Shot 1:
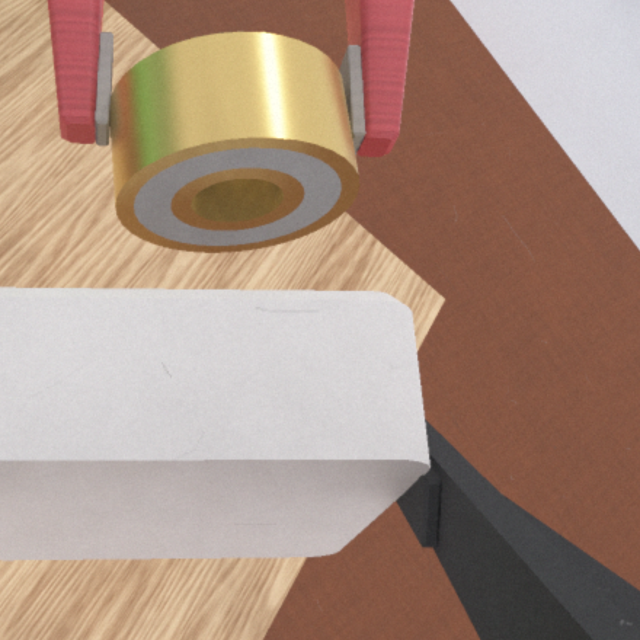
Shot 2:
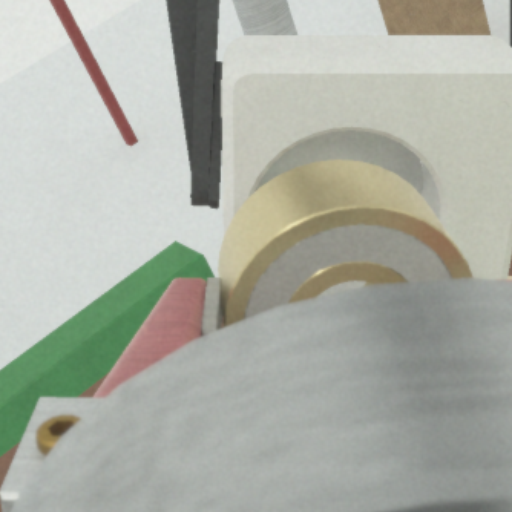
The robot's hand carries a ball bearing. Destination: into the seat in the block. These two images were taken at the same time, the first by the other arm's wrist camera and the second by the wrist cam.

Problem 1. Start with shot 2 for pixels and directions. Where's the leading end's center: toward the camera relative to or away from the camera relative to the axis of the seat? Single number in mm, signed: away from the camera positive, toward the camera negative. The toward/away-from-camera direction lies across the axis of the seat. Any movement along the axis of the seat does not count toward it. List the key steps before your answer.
Shot 2: leading end at (330, 266), seat at (345, 224)
Shot 1: leading end at (237, 201), seat at (200, 371)
Let g be the gap along the axis, d the offset away from shot 2's camera, and s the offset to the right in shot 2
s ≈ -5.0 mm
In shot 2 it looks 6.8 mm out along the axis: 0.45 g + 0.89 d + 0.03 s = 6.8
In shot 1 it looks 29.7 mm out along the axis: 0.95 g - 0.31 d + 0.11 s = 29.7
Solving: g = 29.5 mm, d = -7.1 mm
Answer: -7.1

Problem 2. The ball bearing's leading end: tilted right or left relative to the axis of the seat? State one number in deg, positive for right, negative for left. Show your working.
Leading end at (330, 266)
10 mm back along its center line: (340, 292)
If it were straight, that would be at (336, 292)
The difference has a component of 3.8 px right
At about 5.59 px/mm, that's 3.8 / 5.59 = 0.7 mm
Its rear end leans asin(0.7 / 10) = 4° that way, so its leading end points left
Answer: -4

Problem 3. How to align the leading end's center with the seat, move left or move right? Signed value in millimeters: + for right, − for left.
5.0

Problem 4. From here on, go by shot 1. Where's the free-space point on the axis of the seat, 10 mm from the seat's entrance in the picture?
(199, 316)

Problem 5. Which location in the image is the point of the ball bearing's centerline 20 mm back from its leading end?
(226, 104)

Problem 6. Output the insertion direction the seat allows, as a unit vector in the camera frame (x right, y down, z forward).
[0.02, 0.90, -0.43]

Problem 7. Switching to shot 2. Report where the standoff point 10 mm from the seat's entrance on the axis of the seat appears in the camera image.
(350, 245)

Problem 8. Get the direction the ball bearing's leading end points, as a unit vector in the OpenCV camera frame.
[-0.09, -0.47, 0.88]

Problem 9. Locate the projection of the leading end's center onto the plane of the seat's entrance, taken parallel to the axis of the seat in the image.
(316, 202)

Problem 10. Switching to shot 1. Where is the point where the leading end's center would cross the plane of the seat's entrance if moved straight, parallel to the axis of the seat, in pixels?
(244, 360)
